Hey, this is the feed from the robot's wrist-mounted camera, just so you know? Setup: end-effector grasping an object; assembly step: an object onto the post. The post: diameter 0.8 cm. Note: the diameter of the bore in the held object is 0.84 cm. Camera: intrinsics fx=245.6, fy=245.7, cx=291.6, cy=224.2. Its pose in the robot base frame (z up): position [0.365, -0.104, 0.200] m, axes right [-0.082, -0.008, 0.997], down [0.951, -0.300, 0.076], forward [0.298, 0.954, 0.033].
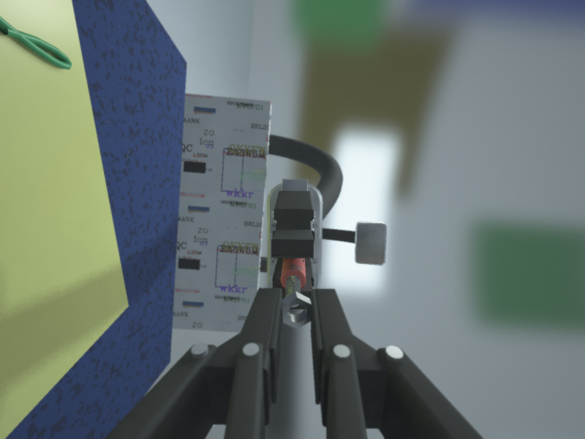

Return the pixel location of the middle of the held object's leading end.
(295, 306)
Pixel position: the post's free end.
(292, 300)
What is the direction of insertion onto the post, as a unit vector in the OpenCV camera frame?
[0.02, -0.30, 0.95]
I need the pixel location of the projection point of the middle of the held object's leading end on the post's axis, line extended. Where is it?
(292, 306)
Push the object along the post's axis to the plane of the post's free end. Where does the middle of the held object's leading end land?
(295, 300)
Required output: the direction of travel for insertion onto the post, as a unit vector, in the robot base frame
[0.00, 1.00, 0.03]
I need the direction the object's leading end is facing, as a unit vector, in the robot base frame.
[0.17, 0.98, -0.08]
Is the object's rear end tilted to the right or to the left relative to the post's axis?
Right
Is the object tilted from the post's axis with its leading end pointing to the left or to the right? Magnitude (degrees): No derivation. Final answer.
Left, 7°
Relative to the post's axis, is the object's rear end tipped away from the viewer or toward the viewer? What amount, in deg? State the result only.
Toward, 9°
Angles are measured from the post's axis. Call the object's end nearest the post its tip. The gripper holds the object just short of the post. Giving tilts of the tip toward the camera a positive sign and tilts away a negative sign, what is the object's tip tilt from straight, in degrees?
-9°
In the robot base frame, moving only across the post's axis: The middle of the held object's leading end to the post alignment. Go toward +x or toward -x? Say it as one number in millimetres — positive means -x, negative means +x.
-0.1
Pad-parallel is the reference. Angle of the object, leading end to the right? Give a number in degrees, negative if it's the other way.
-7
